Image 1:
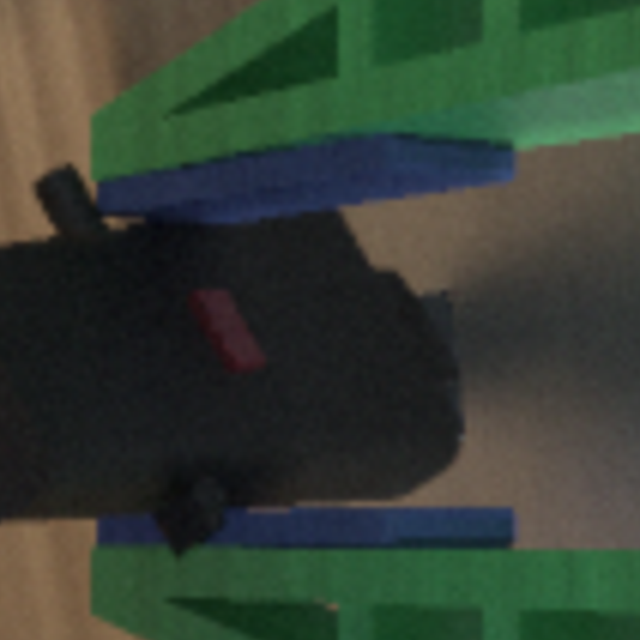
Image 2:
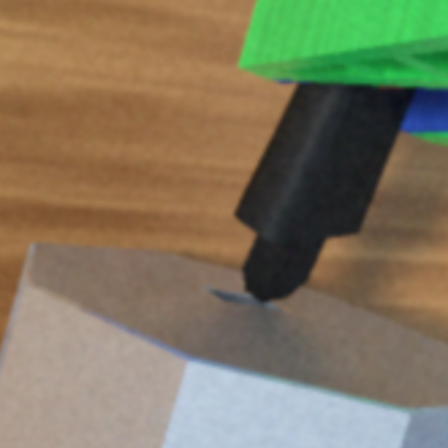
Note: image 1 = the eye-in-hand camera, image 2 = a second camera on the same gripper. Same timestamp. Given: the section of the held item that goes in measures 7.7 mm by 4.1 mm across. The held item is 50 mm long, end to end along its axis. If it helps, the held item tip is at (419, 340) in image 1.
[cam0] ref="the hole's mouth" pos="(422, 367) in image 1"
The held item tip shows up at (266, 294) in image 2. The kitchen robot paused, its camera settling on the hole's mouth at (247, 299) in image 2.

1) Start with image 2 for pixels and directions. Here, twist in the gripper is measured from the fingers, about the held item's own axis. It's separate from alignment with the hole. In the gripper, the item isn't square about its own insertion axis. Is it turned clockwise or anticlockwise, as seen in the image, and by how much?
anticlockwise, 30°
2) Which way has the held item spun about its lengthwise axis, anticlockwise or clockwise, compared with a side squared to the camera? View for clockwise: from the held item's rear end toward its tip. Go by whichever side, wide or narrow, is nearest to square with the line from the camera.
clockwise
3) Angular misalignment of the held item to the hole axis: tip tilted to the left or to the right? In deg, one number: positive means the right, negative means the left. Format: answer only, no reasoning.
-7
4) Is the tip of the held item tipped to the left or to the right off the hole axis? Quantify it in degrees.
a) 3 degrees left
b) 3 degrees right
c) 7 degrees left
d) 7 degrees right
c
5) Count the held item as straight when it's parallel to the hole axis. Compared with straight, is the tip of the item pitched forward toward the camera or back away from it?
The tip is pitched back away from the camera.
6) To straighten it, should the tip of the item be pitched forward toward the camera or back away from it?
The tip should be pitched forward toward the camera.
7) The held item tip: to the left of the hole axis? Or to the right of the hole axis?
right
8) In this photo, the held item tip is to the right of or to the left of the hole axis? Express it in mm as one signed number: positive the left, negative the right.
-1.9
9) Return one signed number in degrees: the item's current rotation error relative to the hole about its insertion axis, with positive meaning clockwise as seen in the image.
-25
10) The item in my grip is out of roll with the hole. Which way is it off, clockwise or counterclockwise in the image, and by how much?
Counterclockwise, by 25°.
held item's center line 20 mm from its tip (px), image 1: (264, 357)
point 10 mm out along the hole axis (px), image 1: (311, 377)
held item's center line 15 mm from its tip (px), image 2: (317, 179)
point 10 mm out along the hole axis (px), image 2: (272, 215)
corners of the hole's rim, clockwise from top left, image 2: (203, 287), (268, 298), (290, 311), (224, 300)
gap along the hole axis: 1.1 mm
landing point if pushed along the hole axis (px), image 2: (263, 304)
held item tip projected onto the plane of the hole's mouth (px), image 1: (432, 339)
